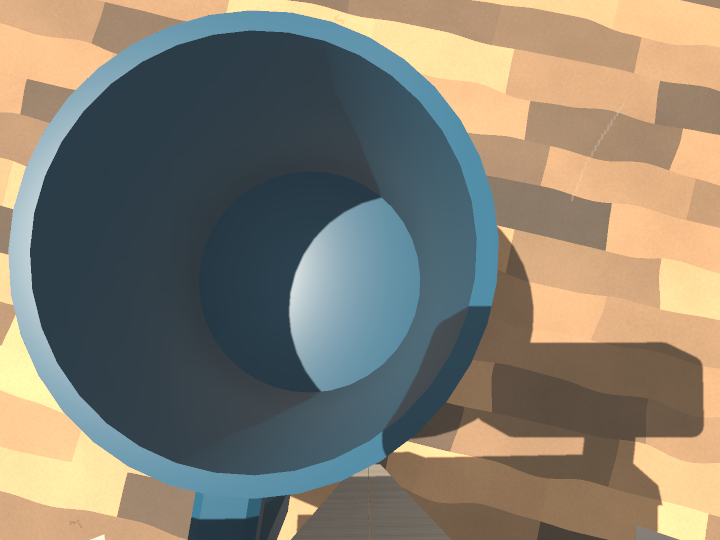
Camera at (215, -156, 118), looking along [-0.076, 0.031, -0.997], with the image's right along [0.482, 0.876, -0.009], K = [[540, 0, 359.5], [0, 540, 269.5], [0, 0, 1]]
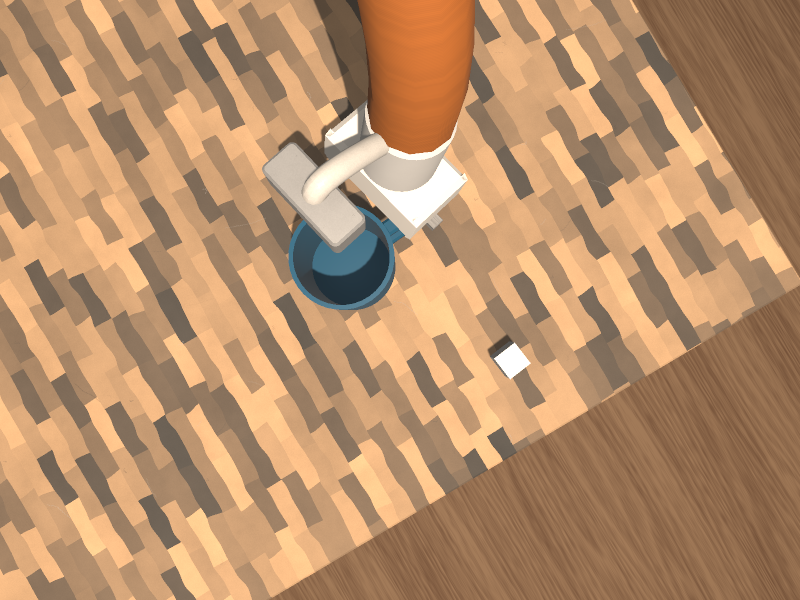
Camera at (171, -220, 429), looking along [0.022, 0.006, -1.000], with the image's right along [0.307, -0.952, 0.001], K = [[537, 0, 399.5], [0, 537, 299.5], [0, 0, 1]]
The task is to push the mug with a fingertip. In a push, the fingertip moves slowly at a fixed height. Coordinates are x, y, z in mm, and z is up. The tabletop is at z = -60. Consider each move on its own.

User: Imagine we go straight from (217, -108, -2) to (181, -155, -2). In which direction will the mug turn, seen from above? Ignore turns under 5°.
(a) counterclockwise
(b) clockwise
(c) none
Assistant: a

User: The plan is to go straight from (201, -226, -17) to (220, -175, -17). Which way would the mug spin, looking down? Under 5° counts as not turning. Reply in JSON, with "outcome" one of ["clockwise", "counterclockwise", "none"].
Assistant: {"outcome": "counterclockwise"}
